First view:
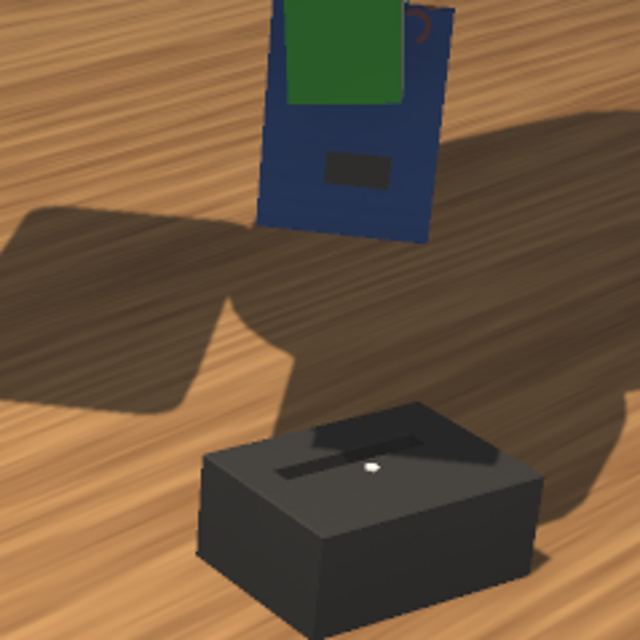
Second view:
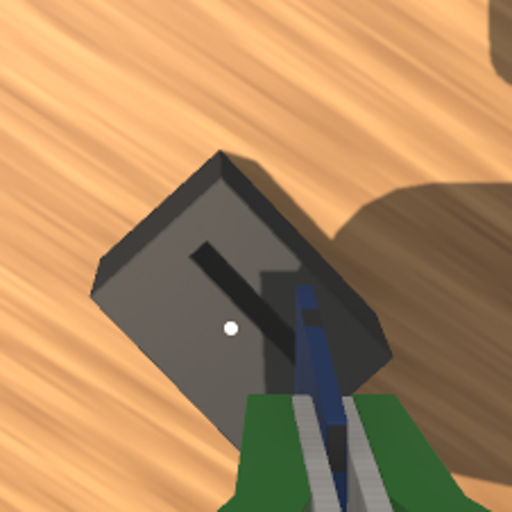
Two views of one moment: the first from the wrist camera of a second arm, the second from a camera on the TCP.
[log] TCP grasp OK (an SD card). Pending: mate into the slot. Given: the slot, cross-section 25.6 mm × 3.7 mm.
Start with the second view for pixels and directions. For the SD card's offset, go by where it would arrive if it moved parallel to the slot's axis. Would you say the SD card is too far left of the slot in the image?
No
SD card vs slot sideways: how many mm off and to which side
5 mm, right
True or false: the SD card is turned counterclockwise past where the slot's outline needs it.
False
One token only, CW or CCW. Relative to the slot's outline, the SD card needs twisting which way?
CCW
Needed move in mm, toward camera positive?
-4 mm
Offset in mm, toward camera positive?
4 mm
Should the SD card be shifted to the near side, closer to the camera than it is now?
No
